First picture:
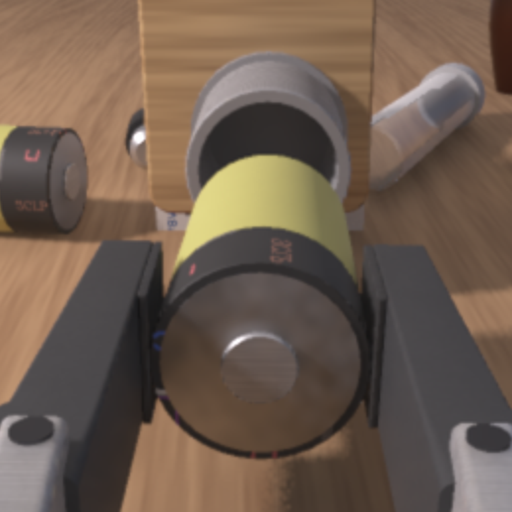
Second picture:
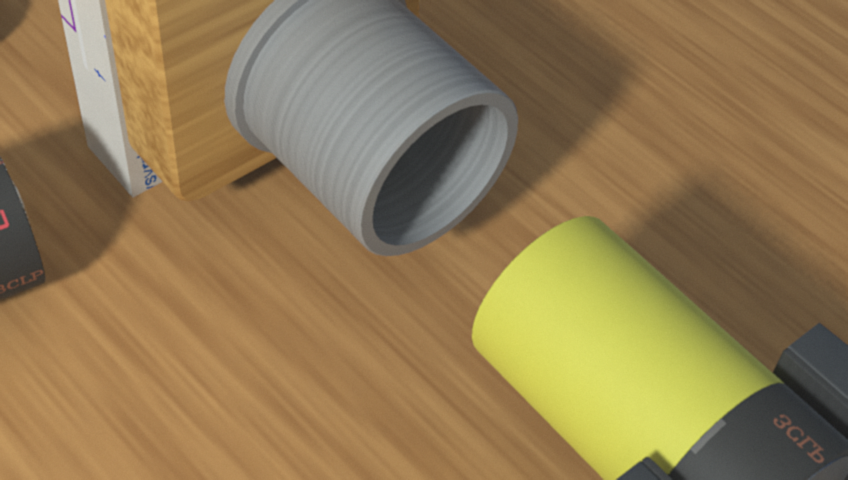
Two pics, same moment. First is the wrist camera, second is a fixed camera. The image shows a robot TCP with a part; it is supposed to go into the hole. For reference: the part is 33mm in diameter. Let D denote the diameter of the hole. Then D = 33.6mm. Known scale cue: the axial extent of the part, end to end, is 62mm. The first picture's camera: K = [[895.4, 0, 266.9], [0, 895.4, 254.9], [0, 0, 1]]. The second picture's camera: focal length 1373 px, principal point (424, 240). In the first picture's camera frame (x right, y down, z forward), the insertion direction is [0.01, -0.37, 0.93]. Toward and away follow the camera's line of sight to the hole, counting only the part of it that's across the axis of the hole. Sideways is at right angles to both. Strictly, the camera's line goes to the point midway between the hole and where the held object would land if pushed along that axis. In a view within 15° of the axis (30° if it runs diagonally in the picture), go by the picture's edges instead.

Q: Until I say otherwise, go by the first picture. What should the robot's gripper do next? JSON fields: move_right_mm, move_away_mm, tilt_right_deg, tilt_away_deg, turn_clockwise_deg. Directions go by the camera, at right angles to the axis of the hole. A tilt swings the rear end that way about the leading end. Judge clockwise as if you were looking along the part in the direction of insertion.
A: {"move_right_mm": -0.4, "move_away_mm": -4.7, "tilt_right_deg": 1, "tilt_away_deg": 1, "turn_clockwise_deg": 0}
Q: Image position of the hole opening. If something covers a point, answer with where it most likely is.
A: (268, 171)
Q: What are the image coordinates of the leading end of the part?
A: (268, 230)
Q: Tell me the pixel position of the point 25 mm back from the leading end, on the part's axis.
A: (265, 274)
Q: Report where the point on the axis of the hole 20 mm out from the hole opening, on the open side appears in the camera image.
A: (267, 197)
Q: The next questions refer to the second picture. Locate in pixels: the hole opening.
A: (441, 176)
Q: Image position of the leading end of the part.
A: (539, 285)
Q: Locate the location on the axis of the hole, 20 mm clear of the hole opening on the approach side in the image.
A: (511, 242)
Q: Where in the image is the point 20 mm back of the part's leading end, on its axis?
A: (614, 357)
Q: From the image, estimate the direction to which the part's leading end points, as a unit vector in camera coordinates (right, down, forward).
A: [-0.63, -0.62, 0.47]
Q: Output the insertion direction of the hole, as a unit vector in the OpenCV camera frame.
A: [-0.64, -0.62, 0.45]
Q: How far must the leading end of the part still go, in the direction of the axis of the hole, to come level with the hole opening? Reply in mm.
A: 28.2 mm
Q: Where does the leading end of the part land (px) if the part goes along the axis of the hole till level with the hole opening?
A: (441, 192)
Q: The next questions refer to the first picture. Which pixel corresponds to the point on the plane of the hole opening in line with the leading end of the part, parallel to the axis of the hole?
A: (269, 190)
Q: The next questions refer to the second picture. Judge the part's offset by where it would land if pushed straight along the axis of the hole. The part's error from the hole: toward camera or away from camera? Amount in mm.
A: Away from camera, 4.2 mm.
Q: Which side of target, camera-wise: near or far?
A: Far.
